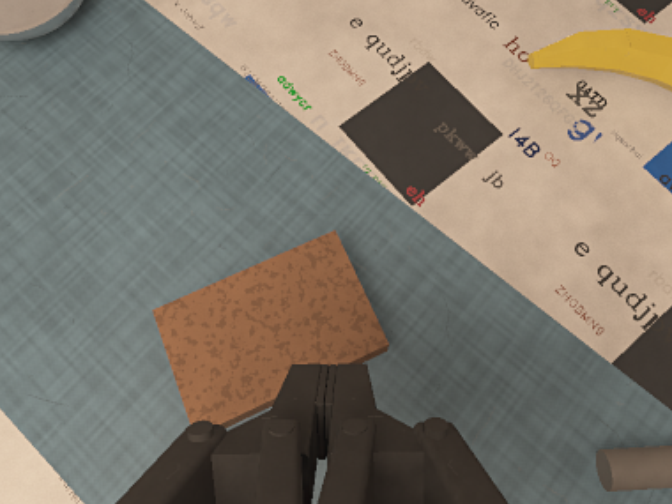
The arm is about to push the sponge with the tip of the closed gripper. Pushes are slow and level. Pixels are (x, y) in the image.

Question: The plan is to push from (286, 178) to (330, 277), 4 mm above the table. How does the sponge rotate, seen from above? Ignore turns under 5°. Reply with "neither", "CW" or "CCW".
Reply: CW
